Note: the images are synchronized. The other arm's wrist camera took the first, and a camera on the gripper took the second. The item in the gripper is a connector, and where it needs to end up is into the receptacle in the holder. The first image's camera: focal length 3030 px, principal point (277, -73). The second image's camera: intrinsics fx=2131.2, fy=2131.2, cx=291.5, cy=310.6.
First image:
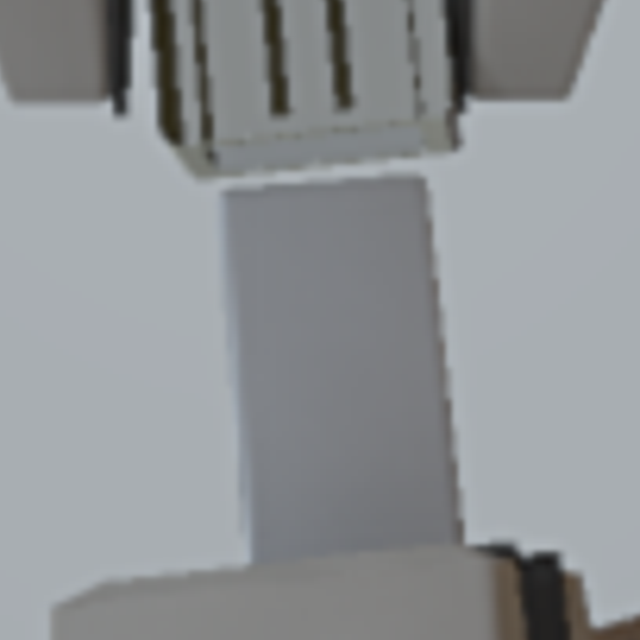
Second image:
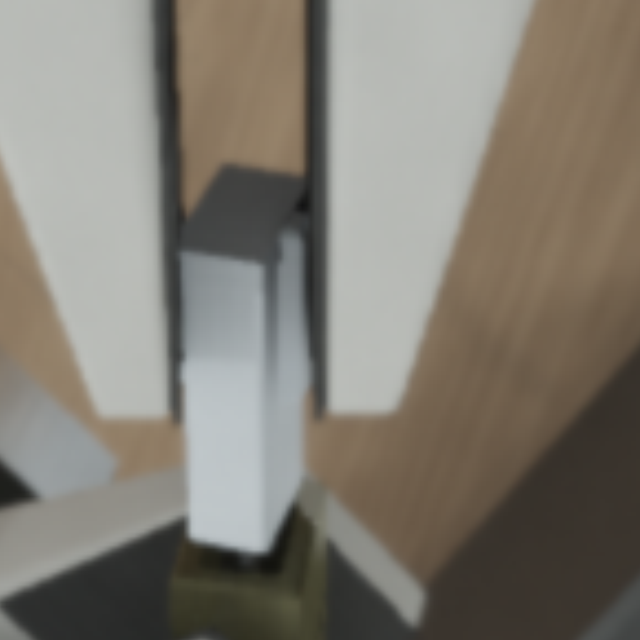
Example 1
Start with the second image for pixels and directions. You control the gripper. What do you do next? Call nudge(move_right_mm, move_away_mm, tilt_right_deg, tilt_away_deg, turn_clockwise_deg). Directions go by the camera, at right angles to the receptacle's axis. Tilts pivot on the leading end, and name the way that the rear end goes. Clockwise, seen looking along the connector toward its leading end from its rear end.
nudge(0.1, 0.0, 0, 0, -9)

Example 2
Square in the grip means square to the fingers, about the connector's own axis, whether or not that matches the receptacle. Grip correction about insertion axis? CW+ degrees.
-19°

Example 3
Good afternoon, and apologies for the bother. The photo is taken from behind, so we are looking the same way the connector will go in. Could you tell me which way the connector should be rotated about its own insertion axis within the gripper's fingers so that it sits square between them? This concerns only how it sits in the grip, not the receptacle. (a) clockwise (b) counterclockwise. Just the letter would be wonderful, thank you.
b
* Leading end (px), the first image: (319, 191)
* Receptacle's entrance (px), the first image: (316, 149)
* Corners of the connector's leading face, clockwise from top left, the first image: (218, 187), (427, 170), (416, 195), (215, 211)
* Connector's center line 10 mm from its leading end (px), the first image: (344, 453)
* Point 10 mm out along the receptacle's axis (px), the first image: (340, 409)
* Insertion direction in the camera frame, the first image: [-0.09, -0.96, 0.27]
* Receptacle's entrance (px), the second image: (250, 528)
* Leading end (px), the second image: (247, 508)
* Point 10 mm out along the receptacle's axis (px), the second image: (247, 403)
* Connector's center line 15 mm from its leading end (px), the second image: (243, 314)
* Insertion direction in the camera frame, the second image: [0.00, 0.81, 0.58]
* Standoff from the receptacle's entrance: 1.7 mm
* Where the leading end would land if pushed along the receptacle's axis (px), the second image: (247, 528)
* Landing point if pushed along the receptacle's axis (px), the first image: (315, 149)

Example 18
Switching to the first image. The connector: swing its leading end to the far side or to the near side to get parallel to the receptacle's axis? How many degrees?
0°
